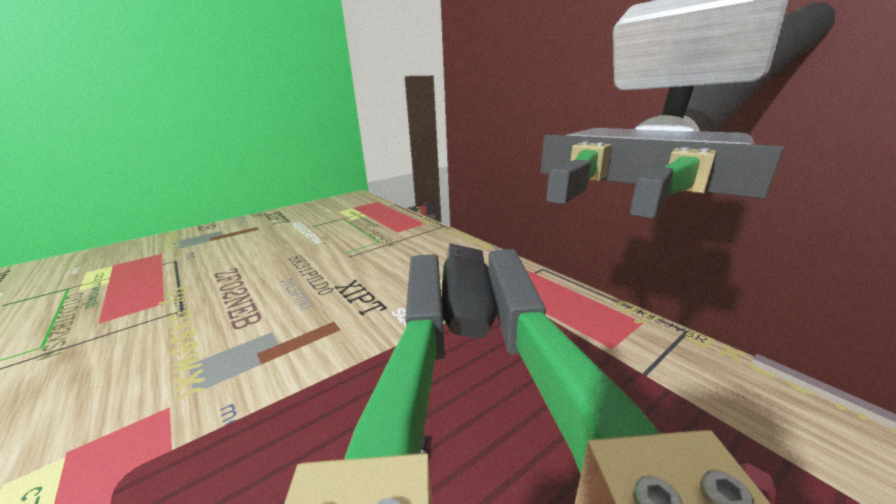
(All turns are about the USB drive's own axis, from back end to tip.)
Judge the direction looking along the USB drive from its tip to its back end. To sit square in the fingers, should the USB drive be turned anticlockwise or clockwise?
clockwise
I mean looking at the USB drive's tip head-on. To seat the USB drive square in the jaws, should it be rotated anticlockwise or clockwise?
clockwise
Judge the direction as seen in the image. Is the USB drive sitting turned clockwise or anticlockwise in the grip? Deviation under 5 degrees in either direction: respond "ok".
clockwise
